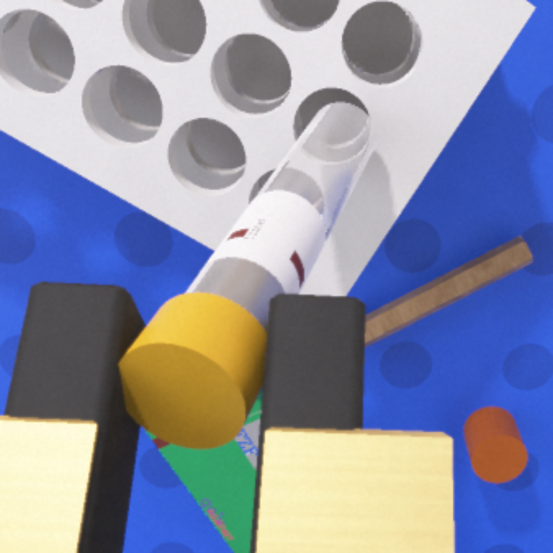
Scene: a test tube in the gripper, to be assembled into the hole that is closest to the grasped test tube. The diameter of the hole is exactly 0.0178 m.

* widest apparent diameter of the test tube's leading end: 61 px
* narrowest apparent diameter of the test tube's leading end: 55 px
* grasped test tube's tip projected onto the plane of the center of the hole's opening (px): [344, 131]

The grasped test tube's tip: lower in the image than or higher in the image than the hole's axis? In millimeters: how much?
lower, 0.6 mm
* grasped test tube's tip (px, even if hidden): [344, 133]

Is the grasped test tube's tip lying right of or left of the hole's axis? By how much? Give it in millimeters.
right, 2.7 mm

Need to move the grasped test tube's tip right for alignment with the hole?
no
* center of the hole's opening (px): [332, 128]
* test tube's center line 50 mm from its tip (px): [278, 240]

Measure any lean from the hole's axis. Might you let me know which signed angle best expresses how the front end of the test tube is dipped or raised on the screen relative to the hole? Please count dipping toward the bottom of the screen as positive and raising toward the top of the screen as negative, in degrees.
-11°

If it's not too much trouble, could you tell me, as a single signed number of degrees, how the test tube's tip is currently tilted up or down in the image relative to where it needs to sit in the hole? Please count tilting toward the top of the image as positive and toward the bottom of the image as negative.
+11°
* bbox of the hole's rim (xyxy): [293, 87, 371, 167]
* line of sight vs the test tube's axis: 25°
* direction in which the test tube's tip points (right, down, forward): [0.19, -0.58, 0.79]

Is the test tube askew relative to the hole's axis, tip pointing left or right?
right

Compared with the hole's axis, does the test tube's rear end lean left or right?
left
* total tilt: 18°
